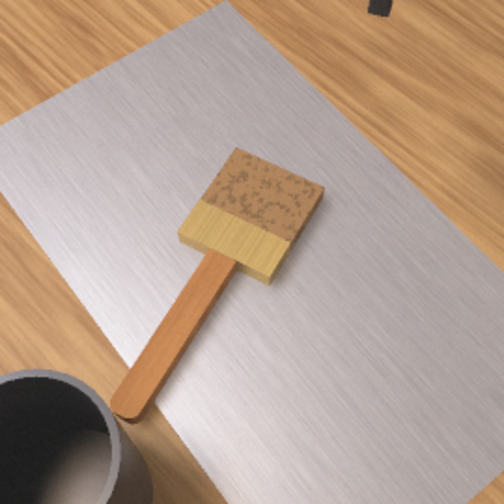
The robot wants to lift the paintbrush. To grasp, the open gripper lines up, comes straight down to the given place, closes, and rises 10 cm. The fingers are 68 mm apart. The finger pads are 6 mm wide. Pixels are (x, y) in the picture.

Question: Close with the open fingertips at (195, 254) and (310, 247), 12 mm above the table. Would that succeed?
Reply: No.
